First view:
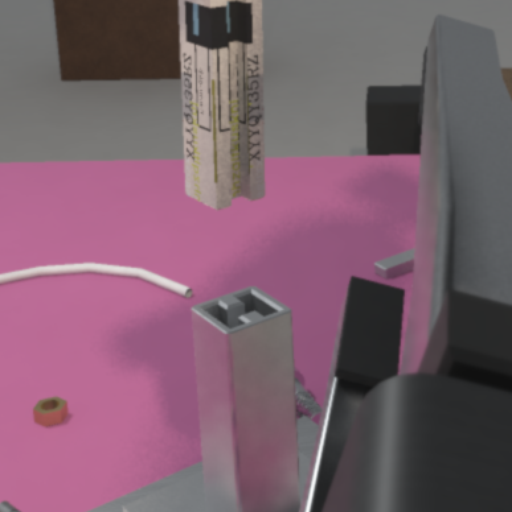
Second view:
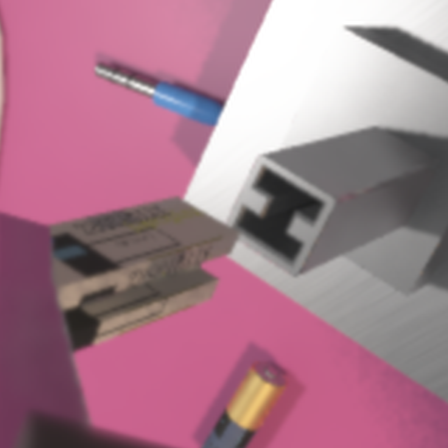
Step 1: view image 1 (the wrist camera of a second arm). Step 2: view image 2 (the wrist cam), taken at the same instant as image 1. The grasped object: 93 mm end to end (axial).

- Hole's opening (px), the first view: [241, 308]
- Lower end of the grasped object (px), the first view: [225, 197]
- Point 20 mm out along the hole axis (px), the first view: [237, 246]
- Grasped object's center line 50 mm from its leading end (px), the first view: [220, 27]
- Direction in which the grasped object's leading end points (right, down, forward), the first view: [-0.02, 0.97, 0.24]
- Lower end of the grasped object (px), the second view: [195, 246]
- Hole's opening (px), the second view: [277, 215]
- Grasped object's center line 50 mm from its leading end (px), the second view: [61, 287]
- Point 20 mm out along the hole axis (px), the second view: [238, 229]
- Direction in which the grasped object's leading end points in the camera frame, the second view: [0.60, -0.11, 0.80]
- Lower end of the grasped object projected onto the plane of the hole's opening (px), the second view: [269, 220]
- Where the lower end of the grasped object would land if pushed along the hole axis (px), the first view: [232, 309]

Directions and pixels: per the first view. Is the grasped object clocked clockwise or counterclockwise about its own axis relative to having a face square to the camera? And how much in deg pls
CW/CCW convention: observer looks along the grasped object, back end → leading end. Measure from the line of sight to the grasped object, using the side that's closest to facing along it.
Counterclockwise, 32°

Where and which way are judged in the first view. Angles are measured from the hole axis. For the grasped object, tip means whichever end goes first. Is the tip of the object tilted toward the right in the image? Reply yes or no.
no

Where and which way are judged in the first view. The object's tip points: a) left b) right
a

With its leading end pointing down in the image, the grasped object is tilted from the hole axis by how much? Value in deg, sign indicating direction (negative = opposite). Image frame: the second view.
1
